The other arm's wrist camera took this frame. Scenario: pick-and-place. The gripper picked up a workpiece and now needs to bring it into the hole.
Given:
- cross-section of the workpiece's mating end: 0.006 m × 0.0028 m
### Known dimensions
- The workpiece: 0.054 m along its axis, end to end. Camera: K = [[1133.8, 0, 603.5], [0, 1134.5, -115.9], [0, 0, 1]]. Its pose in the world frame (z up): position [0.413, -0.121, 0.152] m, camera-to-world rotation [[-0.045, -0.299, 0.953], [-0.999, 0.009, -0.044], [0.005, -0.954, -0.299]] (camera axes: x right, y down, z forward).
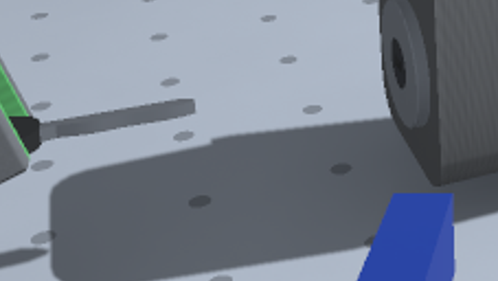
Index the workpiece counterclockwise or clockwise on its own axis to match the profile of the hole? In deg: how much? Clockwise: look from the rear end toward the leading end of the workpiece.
Hard to tell from this view: somewhere between 37.0° clockwise and 0.0°. A closer look or another angle would help.
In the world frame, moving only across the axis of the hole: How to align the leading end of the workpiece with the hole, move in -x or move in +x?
-x
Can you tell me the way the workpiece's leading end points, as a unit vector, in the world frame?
[0.37, -0.93, -0.01]
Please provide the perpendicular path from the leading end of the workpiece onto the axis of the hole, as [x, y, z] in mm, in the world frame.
[-3.8, -1.6, 2.8]
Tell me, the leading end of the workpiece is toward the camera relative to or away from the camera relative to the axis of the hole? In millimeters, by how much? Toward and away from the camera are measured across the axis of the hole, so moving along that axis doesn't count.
Can't tell exactly from this view: probably between 3.0 mm away and 13.0 mm away. I'd look again from closer, or from another side.
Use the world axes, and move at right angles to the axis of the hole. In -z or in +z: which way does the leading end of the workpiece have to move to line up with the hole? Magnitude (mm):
+z, 2.8 mm
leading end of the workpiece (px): (194, 105)
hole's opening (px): (398, 63)
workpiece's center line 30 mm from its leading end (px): (43, 132)
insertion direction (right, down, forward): [0.90, -0.12, 0.41]
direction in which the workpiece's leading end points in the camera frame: [0.91, -0.11, 0.39]
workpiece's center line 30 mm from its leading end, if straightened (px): (43, 135)
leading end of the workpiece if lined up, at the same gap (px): (195, 102)
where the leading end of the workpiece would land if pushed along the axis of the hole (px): (394, 67)
